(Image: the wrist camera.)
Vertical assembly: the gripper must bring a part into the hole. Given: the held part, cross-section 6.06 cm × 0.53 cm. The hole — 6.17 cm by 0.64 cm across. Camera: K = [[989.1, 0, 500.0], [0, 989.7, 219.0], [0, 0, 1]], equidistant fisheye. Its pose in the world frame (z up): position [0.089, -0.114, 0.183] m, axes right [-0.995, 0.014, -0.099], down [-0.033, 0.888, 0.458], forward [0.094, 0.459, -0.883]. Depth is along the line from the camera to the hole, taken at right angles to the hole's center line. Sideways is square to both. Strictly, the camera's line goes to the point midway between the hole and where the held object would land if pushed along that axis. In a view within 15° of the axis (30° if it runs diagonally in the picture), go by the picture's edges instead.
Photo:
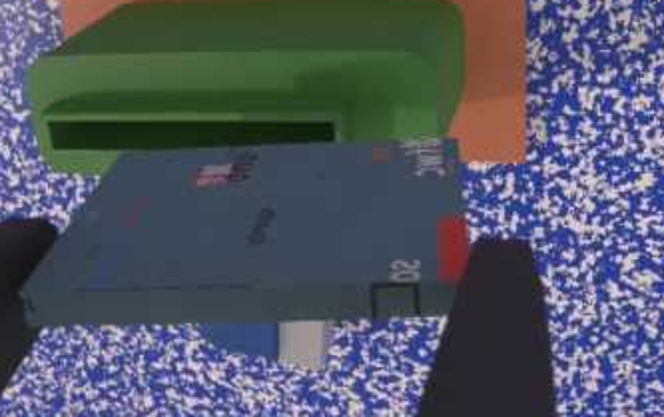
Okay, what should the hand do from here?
Swing the part's tail end 5 deg left and 9 deg to the far side, pivoting on its leading end. Move the part 17 mm left and 18 mm to the far side. Then slide it straight in.
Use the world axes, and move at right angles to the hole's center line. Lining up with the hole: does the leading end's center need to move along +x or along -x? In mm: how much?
+x, 25 mm
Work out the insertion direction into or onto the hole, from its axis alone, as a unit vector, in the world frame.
[0.00, 0.00, -1.00]
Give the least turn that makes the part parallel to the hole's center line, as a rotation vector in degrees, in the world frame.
[-3, 10, 0]
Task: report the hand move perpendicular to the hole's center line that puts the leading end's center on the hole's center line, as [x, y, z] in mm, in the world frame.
[25.0, 0.9, 0.0]
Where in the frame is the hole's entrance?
x=183, y=136
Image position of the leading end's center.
x=287, y=157
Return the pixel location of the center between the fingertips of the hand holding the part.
x=254, y=263
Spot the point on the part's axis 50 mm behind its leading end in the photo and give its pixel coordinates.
x=241, y=294
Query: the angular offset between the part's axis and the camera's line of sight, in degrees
22 deg
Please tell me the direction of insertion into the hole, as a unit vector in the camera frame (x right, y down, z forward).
[0.10, -0.46, 0.88]
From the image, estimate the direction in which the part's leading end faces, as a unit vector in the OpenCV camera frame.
[-0.07, -0.41, 0.91]
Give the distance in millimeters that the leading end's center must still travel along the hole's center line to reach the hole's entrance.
11 mm
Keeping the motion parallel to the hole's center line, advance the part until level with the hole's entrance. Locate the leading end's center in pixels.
x=304, y=133
